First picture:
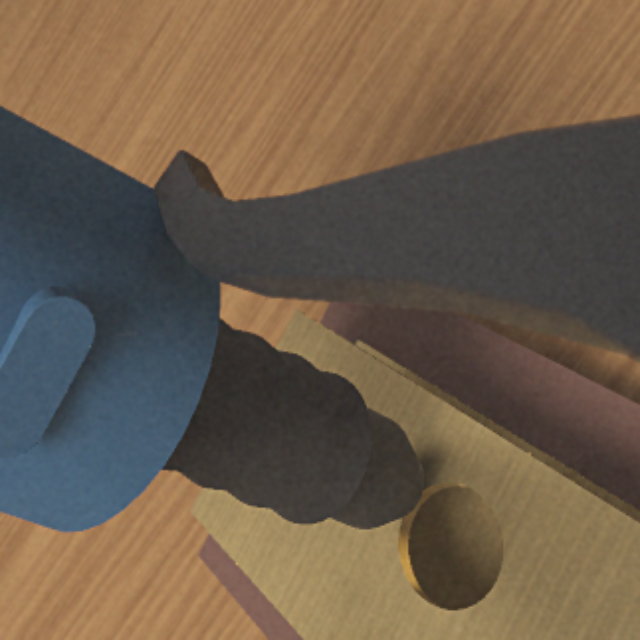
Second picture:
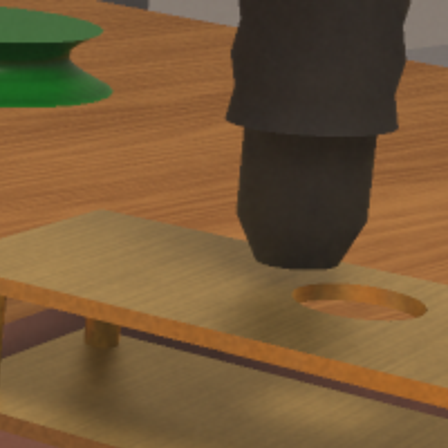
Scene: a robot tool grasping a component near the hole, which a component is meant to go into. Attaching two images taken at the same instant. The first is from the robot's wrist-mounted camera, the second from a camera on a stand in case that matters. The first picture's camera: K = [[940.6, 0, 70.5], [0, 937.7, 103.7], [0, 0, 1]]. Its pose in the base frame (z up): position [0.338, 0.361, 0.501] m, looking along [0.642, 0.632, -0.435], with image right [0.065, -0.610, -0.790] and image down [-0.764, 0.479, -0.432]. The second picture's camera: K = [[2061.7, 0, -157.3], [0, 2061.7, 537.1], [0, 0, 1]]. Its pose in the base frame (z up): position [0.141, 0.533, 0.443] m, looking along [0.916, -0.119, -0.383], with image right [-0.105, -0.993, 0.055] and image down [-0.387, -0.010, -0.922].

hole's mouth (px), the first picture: (448, 544)
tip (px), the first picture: (394, 482)
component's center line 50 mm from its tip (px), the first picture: (129, 364)
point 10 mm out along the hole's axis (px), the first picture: (402, 527)
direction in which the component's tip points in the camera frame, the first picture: [0.80, 0.45, 0.39]
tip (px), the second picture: (296, 261)
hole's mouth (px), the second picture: (359, 301)
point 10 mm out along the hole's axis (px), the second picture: (371, 221)
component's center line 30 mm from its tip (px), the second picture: (321, 17)
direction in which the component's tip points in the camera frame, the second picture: [-0.02, 0.94, 0.34]
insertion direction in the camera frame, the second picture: [-0.06, 0.92, 0.38]
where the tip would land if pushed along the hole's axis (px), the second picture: (294, 280)
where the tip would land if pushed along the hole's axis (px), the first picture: (405, 486)

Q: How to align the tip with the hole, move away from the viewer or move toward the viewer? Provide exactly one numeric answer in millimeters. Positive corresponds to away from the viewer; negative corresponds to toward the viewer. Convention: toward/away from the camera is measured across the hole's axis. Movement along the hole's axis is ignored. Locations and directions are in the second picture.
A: -6.5

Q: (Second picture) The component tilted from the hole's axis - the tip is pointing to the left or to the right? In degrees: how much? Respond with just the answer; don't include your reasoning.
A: right, 2 degrees

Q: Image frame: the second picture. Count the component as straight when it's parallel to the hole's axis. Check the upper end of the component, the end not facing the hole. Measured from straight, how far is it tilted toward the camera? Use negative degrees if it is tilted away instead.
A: -2°

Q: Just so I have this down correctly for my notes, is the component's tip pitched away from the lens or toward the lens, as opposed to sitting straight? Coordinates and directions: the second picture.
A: Toward

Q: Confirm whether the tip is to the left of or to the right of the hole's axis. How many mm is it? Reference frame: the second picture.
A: left, 8.2 mm
